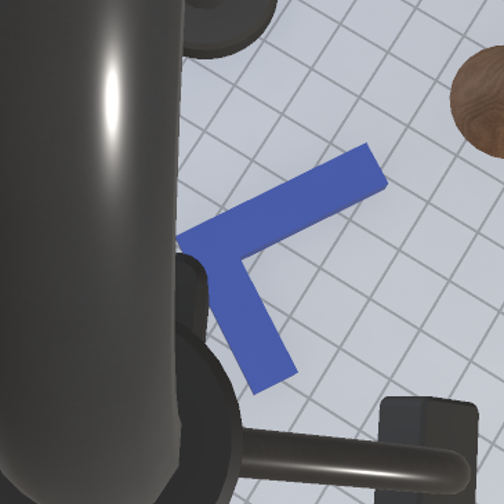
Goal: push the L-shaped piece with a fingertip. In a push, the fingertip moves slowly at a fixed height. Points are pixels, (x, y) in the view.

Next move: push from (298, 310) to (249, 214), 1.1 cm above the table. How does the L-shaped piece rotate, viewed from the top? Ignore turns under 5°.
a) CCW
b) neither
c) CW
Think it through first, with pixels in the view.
In the view, it goes mostly up.
The center of mass is at (268, 253).
The push's line passes through the center of mass.
Pushing up, through the center of mass, slides it with almost no turn.
Answer: b
